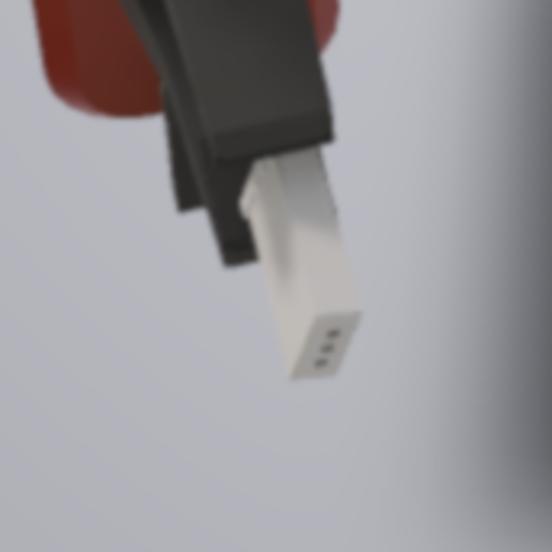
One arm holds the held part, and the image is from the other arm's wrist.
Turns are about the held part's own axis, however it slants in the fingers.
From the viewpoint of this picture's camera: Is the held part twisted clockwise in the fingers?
yes
